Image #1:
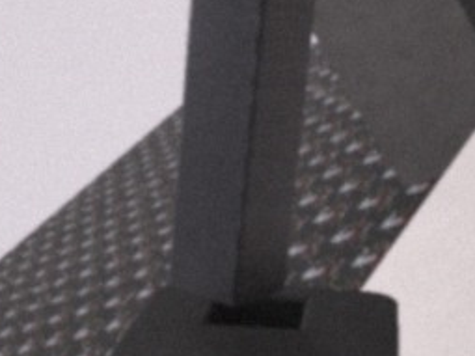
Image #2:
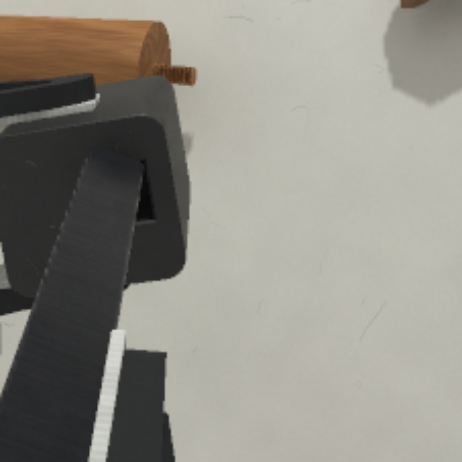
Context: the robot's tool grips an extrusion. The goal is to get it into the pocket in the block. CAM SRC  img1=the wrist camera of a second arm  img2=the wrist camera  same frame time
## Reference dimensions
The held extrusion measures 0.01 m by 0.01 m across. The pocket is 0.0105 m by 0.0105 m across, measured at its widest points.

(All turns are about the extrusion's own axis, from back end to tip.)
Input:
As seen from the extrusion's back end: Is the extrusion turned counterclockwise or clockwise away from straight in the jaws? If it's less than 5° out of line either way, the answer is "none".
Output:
clockwise
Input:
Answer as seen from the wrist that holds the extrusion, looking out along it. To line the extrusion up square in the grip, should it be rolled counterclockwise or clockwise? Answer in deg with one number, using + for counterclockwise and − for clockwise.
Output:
+17
